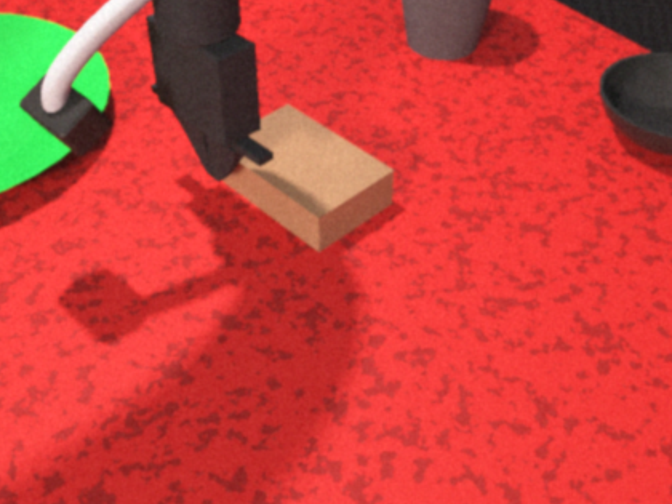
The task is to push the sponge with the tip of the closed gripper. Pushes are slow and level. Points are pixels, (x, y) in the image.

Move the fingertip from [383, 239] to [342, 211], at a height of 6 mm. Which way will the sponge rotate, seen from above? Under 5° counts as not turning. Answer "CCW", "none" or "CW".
none
